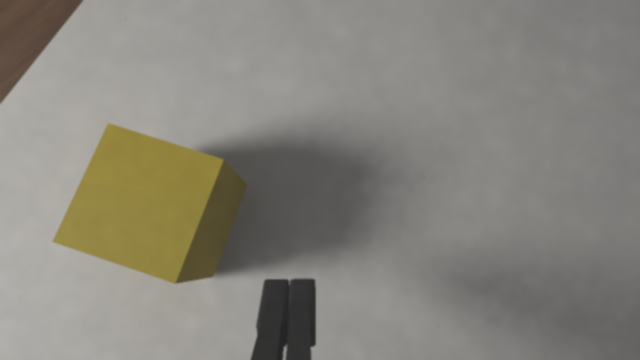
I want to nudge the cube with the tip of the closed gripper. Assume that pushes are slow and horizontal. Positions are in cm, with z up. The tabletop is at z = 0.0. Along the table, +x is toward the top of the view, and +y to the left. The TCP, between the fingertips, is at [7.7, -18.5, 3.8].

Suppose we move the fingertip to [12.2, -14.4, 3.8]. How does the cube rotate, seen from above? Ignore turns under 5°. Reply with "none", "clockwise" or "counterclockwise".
counterclockwise

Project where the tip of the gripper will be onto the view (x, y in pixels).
[185, 165]

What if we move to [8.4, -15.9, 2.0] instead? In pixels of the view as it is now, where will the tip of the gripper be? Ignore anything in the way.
[229, 267]

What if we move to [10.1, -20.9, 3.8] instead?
[358, 223]

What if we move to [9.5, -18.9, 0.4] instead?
[305, 242]
